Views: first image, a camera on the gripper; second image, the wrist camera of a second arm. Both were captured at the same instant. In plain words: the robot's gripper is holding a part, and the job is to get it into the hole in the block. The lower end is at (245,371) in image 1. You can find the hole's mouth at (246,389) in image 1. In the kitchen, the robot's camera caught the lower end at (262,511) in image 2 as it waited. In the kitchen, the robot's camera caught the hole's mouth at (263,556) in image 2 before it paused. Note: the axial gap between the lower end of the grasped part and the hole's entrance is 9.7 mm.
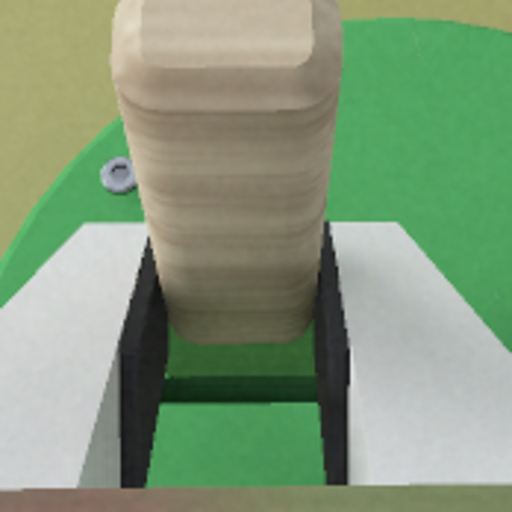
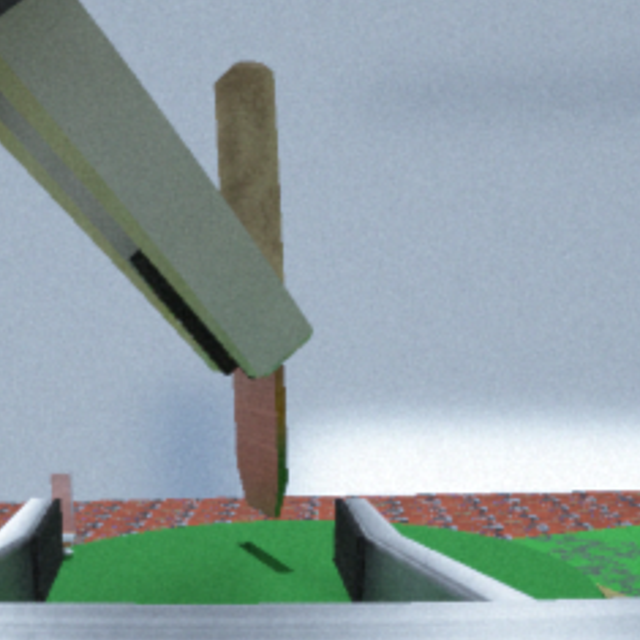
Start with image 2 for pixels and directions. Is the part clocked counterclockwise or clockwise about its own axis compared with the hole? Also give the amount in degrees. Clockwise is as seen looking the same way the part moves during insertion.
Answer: 0.0°
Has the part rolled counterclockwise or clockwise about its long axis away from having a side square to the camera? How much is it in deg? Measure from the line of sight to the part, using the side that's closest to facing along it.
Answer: 18.4° counterclockwise
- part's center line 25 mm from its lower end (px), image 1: (242,315)
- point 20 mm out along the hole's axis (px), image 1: (244,350)
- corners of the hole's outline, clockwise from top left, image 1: (139,376), (353,374), (354,402), (137,404)
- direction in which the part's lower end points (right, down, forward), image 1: [-0.02, 0.50, 0.87]
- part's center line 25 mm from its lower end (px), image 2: (257,389)
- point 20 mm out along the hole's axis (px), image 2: (260,461)
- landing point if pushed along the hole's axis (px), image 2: (263,556)
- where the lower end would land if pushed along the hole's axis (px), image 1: (246,389)
